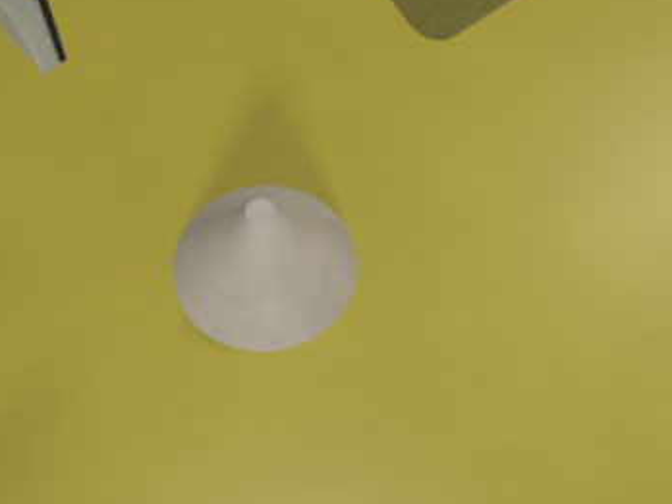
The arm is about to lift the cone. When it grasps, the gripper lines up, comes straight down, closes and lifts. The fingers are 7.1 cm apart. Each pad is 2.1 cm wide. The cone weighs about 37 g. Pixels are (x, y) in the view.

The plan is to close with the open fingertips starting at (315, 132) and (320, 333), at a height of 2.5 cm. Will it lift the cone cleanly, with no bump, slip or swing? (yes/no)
no
